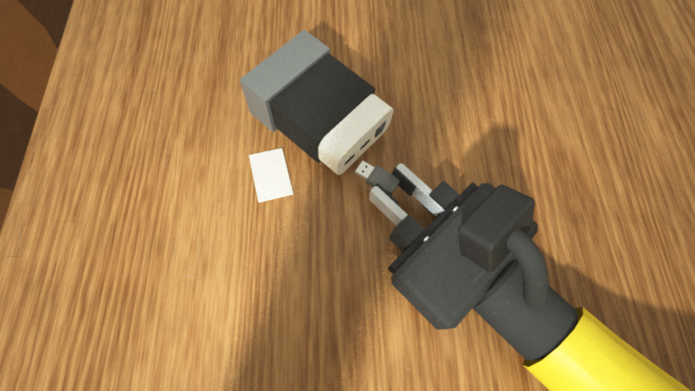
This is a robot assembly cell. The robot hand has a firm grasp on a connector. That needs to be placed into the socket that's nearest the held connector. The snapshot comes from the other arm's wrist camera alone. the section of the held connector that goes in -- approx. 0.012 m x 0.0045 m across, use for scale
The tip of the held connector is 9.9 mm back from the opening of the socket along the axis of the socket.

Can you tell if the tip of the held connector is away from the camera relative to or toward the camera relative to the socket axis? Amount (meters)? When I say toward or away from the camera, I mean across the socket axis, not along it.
Unclear from this view: somewhere between 0.011 m toward and 0.003 m away. A closer look or another angle would help.

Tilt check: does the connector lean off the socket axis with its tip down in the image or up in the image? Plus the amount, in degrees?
Down, 9.1 degrees

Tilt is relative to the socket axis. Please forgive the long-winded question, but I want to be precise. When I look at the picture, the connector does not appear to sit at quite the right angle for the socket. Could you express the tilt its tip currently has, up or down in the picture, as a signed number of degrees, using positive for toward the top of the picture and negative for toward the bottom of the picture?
-9.1°

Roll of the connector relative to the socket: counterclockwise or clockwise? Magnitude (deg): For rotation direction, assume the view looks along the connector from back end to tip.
Can't tell exactly from this view: somewhere between 10.0 degrees clockwise and 23.0 degrees counterclockwise. I'd look again from closer, or from another side.

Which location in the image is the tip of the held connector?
x=358, y=166

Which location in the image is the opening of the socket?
x=349, y=159

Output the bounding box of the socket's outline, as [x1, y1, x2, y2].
[344, 153, 354, 165]

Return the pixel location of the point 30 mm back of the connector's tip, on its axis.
x=389, y=185

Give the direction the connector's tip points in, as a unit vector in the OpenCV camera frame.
[-0.85, -0.51, 0.15]

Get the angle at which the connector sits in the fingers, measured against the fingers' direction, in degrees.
13.8 degrees

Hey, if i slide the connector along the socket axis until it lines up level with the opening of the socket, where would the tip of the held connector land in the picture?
x=349, y=159
